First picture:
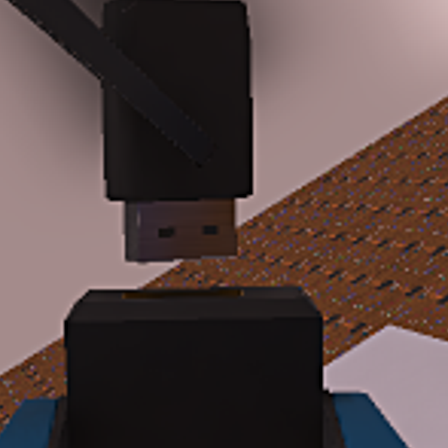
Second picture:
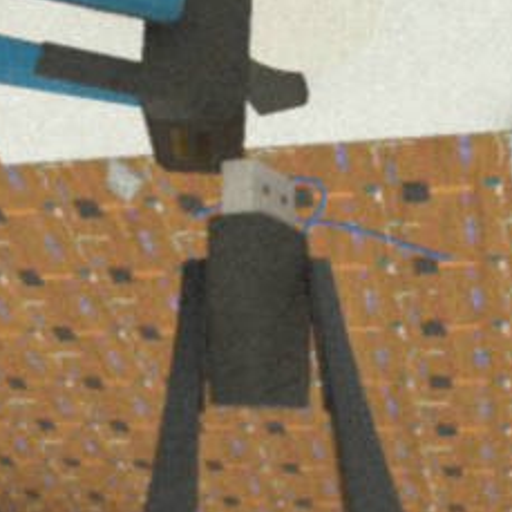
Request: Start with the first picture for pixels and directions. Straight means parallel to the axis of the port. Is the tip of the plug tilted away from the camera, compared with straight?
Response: No
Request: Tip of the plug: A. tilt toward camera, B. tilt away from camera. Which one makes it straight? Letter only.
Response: B
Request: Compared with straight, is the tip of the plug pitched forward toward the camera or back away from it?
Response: The tip is pitched forward toward the camera.
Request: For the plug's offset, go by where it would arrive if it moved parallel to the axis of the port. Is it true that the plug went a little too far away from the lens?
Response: Yes
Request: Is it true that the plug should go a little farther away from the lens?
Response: No
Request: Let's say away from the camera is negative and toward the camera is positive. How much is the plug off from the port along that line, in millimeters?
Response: -11 mm
